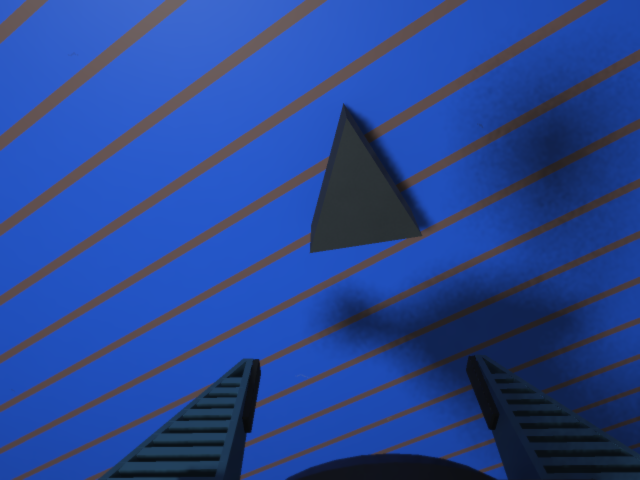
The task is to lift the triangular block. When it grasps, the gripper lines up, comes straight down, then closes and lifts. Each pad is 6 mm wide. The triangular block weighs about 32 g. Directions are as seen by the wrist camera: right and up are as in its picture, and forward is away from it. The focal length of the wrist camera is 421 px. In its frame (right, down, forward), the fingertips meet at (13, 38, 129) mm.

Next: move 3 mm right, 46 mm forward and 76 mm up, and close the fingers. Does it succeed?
Yes.
